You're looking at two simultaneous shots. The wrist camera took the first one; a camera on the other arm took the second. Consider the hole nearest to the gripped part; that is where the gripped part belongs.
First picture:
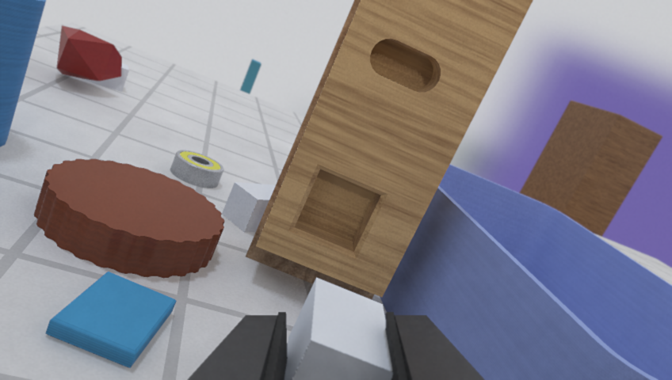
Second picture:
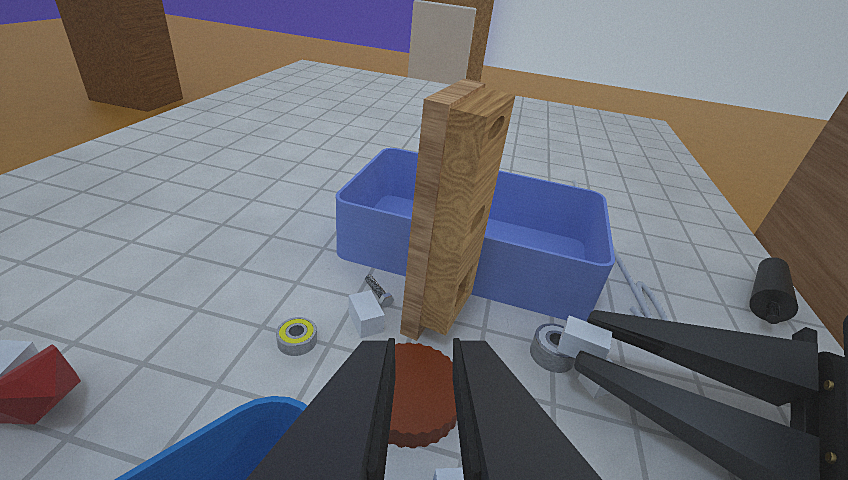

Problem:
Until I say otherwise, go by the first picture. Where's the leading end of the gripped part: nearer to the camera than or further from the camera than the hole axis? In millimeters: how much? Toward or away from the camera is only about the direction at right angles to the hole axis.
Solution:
4.6 mm further
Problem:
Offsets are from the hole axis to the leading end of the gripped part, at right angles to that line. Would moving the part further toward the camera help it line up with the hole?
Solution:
Yes
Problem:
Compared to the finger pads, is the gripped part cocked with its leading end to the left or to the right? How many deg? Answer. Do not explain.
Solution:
0.0°
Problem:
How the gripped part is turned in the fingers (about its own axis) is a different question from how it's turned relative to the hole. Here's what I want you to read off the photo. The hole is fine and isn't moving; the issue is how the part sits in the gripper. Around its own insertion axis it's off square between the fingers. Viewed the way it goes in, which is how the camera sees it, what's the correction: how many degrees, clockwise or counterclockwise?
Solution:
23.8 degrees counterclockwise
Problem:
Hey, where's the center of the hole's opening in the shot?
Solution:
(337, 212)
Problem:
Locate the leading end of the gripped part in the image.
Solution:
(335, 320)
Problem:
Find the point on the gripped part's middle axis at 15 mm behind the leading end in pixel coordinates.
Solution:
(334, 361)
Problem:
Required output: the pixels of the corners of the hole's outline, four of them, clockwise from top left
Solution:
(320, 170), (381, 196), (354, 253), (294, 228)
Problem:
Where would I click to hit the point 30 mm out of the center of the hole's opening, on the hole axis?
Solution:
(337, 246)
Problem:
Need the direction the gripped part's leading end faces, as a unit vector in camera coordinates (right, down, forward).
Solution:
[0.00, -0.26, 0.97]
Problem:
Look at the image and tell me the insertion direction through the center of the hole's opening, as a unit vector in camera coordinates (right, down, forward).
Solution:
[0.00, -0.26, 0.97]
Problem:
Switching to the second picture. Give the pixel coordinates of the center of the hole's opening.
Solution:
(463, 289)
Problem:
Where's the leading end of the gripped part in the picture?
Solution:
(562, 332)
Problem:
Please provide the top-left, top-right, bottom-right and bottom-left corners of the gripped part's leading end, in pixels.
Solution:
(568, 315), (564, 332), (556, 350), (561, 333)
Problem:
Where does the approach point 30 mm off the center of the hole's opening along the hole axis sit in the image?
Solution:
(510, 308)
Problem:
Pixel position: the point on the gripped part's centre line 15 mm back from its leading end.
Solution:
(589, 343)
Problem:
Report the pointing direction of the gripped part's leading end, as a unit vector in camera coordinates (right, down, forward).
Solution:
[-0.90, -0.32, 0.30]
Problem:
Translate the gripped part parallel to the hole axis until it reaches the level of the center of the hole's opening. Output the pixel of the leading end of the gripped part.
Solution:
(462, 294)
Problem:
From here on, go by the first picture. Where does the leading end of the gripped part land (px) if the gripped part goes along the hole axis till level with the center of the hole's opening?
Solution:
(335, 226)
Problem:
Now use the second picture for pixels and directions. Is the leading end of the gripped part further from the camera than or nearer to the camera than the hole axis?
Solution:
further
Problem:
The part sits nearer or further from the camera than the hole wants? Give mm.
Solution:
Further, 3.8 mm.
